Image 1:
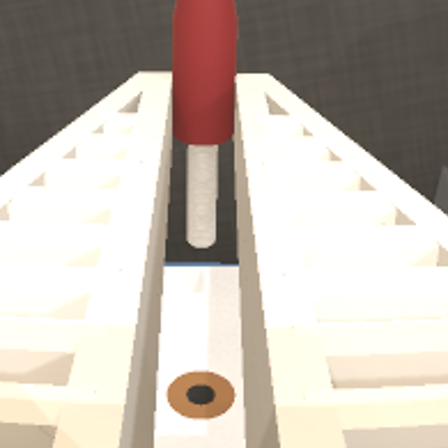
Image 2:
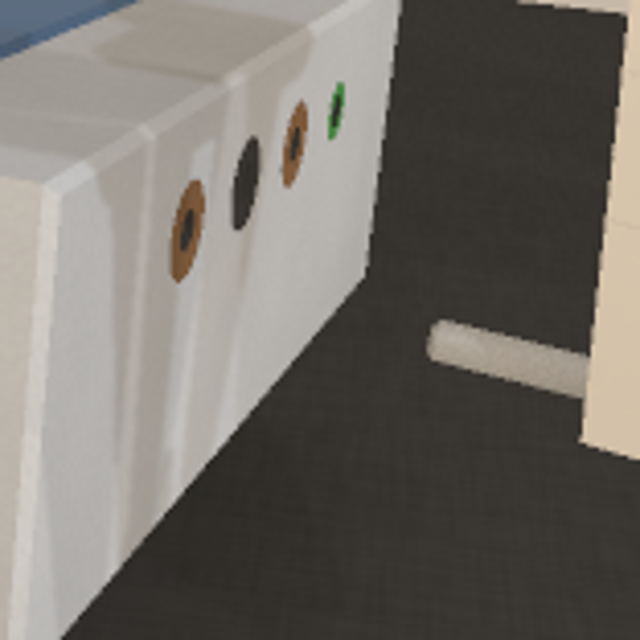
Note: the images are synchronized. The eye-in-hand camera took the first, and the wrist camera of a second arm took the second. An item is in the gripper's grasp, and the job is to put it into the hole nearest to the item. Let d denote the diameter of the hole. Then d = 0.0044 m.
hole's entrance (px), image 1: (200, 394)
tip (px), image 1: (201, 242)
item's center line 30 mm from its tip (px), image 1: (204, 47)
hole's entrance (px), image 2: (187, 230)
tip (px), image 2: (430, 338)
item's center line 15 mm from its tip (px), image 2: (583, 377)
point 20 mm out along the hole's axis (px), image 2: (384, 268)
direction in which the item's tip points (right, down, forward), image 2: [-0.95, -0.24, 0.22]
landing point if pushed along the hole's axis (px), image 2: (182, 289)
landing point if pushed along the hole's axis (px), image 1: (199, 366)
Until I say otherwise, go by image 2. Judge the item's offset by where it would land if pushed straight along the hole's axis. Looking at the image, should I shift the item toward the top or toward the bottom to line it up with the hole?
Shift it toward the top of the image.
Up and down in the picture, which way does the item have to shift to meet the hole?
Up
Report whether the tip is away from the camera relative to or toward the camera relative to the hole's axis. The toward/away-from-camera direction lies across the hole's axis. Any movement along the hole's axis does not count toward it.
away
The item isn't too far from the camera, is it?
Yes, it is.
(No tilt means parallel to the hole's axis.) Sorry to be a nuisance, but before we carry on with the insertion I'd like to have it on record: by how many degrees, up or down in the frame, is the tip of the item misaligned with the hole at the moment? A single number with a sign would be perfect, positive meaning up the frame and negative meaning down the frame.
+3°
